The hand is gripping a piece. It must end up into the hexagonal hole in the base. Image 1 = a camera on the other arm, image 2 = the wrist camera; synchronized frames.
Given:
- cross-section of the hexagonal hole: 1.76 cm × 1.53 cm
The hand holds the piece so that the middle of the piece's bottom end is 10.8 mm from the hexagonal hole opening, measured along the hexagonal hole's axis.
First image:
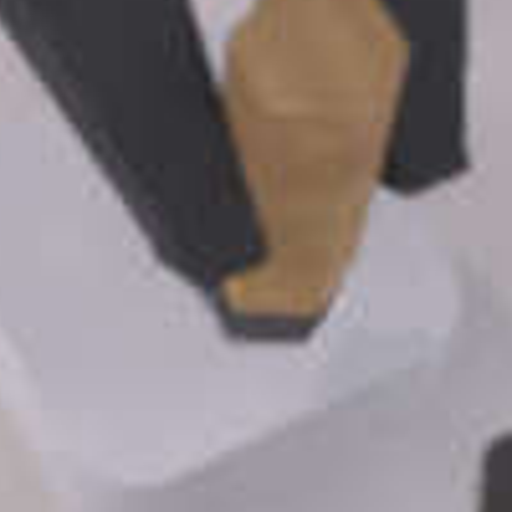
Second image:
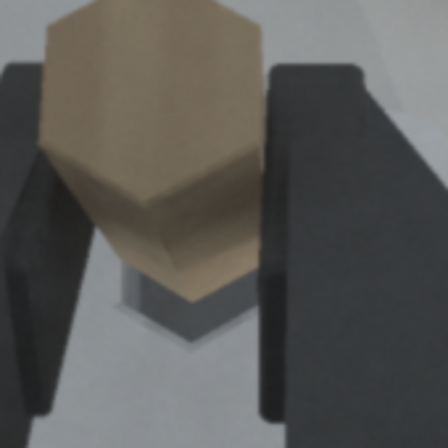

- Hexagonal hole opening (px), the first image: (270,277)
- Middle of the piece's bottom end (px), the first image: (279,254)
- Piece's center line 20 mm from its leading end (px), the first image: (296,162)
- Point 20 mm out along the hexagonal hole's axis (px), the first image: (285,192)
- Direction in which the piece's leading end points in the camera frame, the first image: [0.02, 0.33, 0.94]
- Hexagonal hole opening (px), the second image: (191,260)
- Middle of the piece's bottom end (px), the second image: (195,218)
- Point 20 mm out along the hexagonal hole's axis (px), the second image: (175,221)
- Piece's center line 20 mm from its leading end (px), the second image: (178,167)
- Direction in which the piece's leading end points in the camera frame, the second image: [0.04, 0.26, 0.97]
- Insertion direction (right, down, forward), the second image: [0.04, 0.26, 0.97]
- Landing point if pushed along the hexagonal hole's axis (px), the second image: (202,239)
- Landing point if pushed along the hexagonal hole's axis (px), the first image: (271,298)

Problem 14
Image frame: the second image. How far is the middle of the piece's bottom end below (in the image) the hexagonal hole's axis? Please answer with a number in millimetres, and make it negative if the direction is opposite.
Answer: -2.3

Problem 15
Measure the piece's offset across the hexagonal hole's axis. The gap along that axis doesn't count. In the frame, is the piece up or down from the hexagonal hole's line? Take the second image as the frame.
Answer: It's up from the line in the frame.

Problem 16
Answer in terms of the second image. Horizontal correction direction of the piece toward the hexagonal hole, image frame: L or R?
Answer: L
